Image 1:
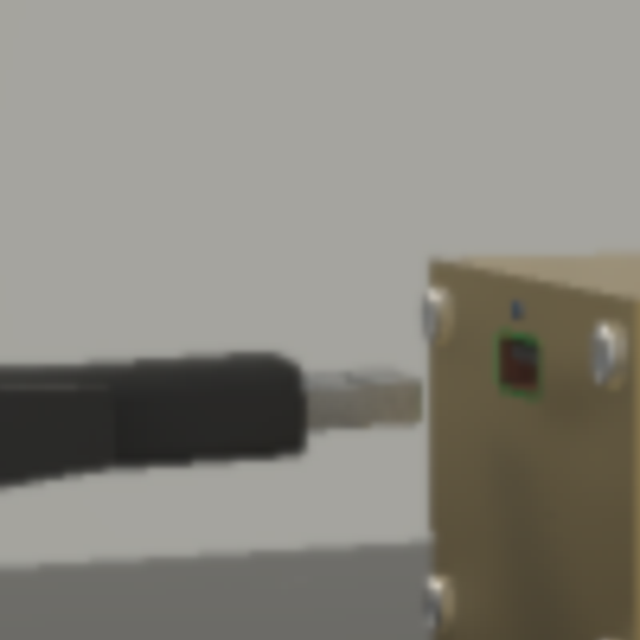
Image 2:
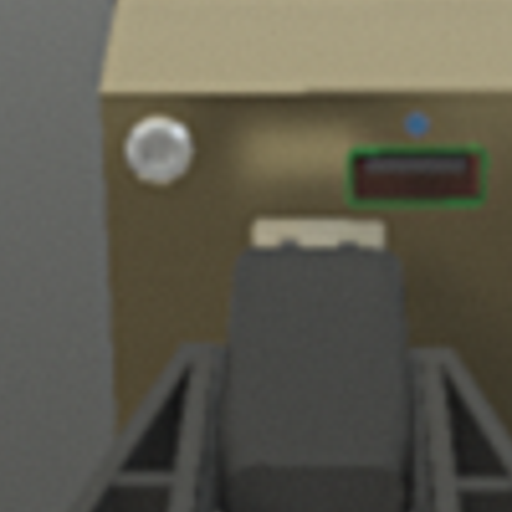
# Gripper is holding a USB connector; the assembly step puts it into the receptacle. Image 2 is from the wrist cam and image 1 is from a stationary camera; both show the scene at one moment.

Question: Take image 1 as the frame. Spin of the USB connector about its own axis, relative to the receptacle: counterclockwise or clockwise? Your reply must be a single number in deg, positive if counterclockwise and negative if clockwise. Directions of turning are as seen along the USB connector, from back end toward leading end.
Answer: -1
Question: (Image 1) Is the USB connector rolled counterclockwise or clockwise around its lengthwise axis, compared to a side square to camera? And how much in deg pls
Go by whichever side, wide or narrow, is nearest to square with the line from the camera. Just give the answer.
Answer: clockwise, 7°
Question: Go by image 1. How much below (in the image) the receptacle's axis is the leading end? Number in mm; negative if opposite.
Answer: +2.6
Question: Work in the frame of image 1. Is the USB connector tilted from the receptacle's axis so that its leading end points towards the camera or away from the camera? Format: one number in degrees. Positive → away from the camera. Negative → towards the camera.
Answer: -2
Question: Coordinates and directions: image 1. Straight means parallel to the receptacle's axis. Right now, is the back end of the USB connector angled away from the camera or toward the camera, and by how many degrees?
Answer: Away from the camera, 2 degrees
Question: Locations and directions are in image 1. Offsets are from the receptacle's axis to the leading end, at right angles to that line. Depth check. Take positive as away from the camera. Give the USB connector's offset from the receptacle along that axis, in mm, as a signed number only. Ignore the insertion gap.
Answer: +10.1
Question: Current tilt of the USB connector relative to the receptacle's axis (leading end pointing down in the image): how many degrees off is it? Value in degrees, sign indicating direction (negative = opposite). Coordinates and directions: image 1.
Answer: -2
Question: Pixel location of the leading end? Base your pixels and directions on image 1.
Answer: (407, 394)
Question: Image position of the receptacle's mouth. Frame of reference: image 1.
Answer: (518, 364)
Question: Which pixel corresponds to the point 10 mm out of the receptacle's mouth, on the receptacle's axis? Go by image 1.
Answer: (421, 367)
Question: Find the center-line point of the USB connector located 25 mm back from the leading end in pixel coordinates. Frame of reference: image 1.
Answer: (160, 412)
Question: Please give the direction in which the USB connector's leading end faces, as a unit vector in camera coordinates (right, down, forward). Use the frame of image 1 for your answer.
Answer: [0.96, -0.06, 0.29]
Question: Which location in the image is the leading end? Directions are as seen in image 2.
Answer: (318, 242)
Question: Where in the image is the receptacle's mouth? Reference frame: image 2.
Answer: (416, 176)
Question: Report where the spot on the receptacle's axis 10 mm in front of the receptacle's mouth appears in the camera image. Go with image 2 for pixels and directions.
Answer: (424, 210)
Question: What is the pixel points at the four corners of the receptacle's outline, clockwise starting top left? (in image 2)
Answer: (351, 152), (481, 150), (480, 200), (351, 202)
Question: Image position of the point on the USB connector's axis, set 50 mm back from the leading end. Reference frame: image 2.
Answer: (314, 497)
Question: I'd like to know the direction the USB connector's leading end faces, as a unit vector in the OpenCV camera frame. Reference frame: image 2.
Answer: [-0.01, -0.45, 0.89]
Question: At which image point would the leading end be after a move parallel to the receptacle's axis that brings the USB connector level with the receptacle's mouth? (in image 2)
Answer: (315, 212)
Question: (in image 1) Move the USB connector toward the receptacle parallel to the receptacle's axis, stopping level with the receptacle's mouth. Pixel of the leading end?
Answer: (488, 392)
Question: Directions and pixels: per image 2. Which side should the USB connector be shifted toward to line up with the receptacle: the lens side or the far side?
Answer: the lens side
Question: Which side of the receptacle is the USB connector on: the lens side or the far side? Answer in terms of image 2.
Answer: the far side
